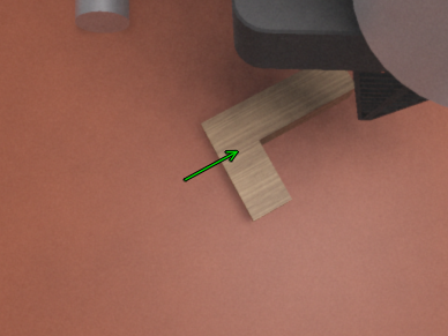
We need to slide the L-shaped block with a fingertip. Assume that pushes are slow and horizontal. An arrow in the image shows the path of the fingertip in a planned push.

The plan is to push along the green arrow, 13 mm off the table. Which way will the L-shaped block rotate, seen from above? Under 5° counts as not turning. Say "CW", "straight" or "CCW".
straight
